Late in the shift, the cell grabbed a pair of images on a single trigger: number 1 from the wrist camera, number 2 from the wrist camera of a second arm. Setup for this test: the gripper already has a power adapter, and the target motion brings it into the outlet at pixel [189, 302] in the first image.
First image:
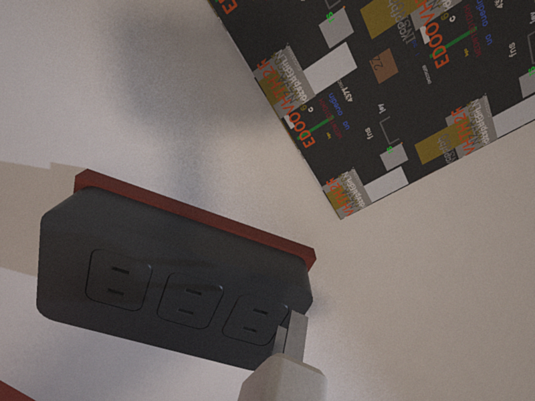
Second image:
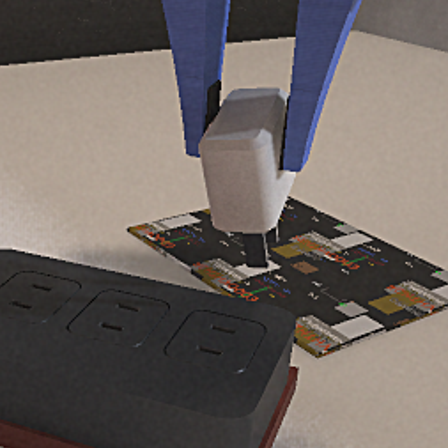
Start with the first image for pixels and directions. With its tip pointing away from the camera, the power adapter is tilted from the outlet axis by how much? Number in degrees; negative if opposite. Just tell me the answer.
-12
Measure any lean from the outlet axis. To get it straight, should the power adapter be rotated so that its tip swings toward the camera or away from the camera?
Away from the camera
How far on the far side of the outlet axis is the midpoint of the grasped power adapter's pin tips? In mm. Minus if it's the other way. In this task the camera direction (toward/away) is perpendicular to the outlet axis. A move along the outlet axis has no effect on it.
-15
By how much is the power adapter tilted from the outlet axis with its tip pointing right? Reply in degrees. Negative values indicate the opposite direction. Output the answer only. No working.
12
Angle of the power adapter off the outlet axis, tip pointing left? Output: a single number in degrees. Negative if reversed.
-12
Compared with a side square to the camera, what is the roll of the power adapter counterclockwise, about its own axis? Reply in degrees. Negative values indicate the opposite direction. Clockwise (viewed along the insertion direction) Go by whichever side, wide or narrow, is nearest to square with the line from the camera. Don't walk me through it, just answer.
-18
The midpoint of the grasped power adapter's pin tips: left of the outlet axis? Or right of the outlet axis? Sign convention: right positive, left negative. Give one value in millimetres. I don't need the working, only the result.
41
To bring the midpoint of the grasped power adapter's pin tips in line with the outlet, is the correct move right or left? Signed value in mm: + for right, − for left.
-41
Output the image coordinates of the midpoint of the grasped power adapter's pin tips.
(292, 321)
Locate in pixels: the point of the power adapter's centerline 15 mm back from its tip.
(284, 365)
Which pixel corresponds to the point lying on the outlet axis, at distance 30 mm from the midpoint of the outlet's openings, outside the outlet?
(166, 373)
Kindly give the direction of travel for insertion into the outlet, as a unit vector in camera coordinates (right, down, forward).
[0.00, -0.45, 0.89]
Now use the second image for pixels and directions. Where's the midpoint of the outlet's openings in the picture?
(119, 316)
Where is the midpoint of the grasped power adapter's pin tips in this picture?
(263, 254)
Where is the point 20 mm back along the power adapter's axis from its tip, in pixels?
(255, 198)
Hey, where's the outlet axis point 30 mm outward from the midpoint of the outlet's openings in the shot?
(121, 224)
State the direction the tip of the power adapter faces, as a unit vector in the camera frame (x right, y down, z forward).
[0.22, 0.75, 0.63]
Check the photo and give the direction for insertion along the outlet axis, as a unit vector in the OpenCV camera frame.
[-0.02, 0.86, 0.50]
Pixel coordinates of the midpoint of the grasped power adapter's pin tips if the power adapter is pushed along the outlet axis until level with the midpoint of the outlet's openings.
(257, 304)
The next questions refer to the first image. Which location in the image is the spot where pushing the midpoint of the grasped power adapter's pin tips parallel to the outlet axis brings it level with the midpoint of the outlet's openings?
(288, 286)
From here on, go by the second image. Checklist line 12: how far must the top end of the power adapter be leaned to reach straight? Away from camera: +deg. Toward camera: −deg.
11°
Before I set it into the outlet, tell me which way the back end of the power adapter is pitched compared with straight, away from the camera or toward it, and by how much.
Toward the camera by 11°
